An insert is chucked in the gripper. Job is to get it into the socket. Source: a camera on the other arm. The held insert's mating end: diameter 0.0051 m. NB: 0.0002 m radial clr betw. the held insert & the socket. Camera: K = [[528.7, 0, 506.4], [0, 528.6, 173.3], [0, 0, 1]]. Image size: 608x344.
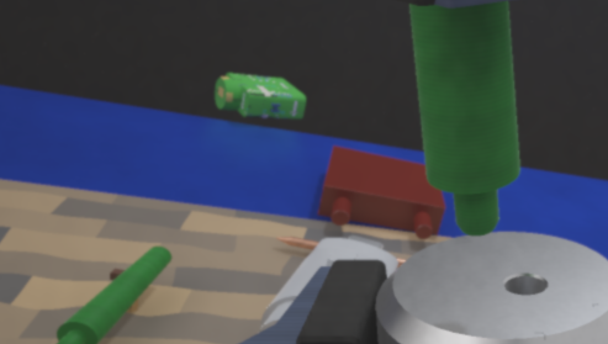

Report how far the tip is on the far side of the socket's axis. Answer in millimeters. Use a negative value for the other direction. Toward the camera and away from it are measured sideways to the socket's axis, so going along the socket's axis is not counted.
-4
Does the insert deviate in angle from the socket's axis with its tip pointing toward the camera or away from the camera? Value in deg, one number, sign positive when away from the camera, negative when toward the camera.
10
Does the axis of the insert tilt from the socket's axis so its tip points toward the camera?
No
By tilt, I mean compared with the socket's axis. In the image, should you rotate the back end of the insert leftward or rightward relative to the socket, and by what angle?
Rightward, 3°
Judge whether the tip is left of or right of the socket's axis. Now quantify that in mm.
6 mm left
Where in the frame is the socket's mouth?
(525, 283)
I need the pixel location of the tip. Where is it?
(478, 226)
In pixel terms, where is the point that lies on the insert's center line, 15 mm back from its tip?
(467, 104)
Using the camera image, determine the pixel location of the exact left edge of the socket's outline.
(504, 283)
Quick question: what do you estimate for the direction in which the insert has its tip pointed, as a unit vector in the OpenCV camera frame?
[0.05, 0.90, 0.44]
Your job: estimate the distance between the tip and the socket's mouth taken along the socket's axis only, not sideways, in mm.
9
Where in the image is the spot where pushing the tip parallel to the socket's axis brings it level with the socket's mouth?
(479, 297)
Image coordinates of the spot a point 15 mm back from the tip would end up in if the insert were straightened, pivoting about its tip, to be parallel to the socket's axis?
(476, 99)
